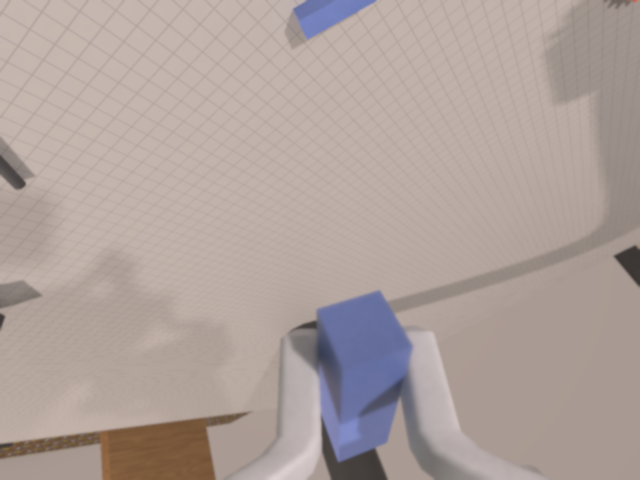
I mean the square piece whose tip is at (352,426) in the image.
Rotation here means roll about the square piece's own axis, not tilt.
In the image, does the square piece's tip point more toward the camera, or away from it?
Away

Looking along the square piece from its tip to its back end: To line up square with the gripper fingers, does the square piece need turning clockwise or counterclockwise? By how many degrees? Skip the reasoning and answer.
18° counterclockwise

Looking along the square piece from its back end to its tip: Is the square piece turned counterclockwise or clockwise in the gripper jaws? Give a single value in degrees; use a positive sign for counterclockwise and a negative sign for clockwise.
+18

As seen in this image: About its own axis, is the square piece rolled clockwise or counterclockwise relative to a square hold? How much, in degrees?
18° counterclockwise

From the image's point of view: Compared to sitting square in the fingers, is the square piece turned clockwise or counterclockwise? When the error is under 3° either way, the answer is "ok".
Counterclockwise
